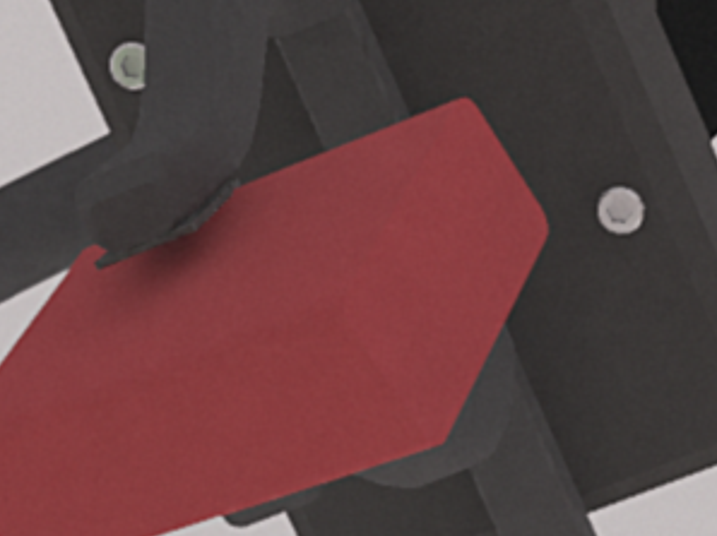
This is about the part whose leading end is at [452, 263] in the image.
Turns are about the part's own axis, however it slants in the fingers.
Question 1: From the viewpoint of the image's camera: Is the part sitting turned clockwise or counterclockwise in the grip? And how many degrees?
counterclockwise, 14°
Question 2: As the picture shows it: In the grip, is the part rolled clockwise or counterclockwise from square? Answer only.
counterclockwise
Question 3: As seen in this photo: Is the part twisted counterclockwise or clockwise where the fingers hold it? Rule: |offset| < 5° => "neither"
counterclockwise
